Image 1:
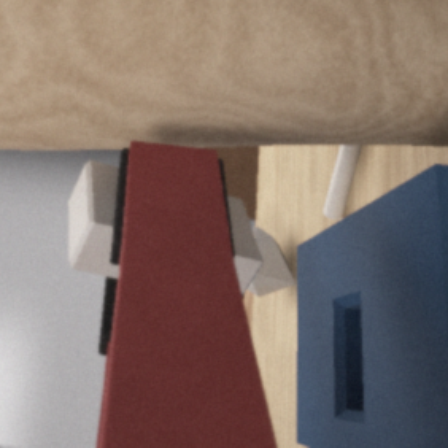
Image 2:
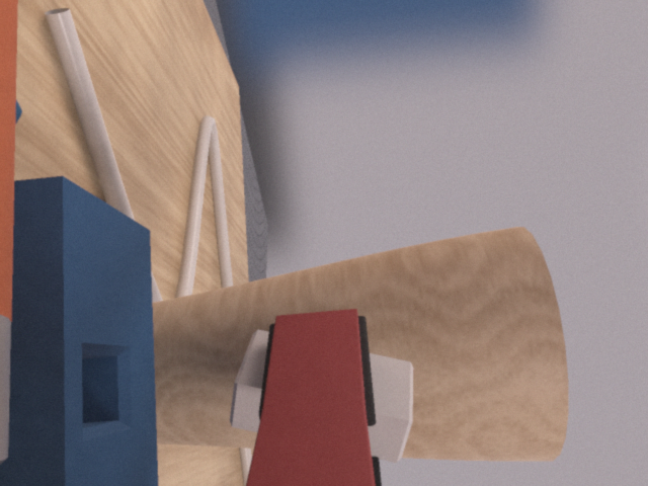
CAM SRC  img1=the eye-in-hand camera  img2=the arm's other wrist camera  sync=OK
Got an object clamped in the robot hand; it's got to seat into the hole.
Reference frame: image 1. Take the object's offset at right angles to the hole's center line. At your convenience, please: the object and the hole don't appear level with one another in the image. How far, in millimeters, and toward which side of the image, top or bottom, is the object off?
Toward the top, 16.8 mm
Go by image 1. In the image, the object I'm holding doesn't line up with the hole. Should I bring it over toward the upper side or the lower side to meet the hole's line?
lower
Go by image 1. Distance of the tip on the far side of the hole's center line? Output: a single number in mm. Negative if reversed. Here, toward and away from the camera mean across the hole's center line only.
2.3
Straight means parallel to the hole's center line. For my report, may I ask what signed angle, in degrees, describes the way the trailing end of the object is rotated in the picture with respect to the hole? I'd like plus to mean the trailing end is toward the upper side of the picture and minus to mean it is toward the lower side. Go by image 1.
+6°
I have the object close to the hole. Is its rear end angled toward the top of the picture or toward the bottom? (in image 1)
Top
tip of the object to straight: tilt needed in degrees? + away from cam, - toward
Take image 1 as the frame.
-16°
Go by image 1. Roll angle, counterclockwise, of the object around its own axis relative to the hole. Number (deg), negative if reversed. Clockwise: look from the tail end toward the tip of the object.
39
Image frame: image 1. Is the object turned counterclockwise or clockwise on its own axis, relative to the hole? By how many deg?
counterclockwise, 39 degrees
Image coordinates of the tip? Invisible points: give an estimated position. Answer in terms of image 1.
x=242, y=250
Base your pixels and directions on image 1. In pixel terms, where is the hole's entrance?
x=347, y=355
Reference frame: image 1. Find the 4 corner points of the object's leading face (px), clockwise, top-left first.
x=244, y=205, x=263, y=262, x=240, y=298, x=224, y=239
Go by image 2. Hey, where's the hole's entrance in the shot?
x=108, y=388
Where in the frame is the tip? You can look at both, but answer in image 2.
x=241, y=375
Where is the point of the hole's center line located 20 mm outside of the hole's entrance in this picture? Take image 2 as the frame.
x=223, y=379
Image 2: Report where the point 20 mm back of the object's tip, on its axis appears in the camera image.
x=341, y=397
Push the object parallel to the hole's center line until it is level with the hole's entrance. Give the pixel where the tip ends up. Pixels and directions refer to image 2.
x=141, y=383
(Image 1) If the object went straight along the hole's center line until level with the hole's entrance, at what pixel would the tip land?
x=344, y=261
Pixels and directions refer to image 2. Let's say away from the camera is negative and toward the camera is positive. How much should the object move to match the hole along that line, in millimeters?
+17.0 mm
